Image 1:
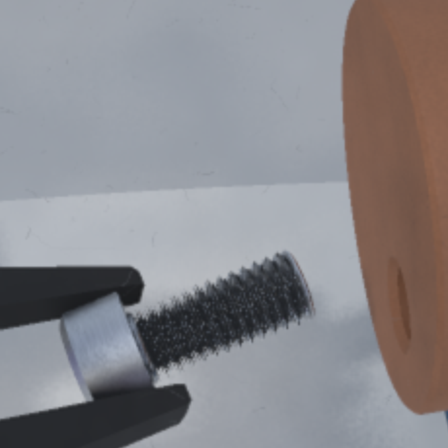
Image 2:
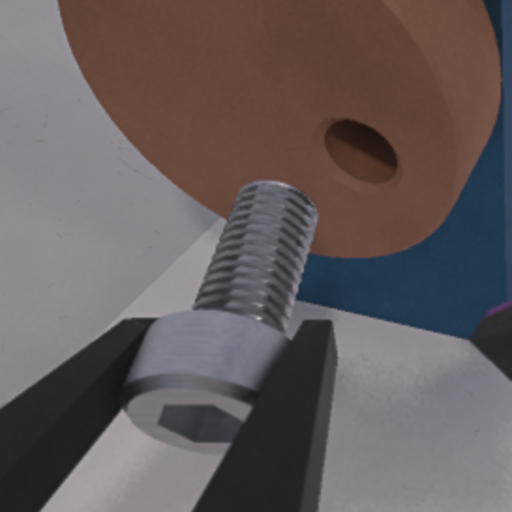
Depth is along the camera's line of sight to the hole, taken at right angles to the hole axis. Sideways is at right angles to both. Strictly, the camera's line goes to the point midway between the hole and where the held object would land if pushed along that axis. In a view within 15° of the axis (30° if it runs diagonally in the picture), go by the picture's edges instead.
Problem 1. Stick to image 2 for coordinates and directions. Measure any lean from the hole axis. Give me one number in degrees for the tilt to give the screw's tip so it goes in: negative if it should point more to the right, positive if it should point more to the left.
-13°

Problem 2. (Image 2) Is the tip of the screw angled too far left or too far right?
Too far left

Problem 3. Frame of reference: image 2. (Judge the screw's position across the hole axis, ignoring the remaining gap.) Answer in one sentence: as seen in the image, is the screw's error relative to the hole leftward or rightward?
Its error is leftward.

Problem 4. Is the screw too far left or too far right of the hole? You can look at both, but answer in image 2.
left

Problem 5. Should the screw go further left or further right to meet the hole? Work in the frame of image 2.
right
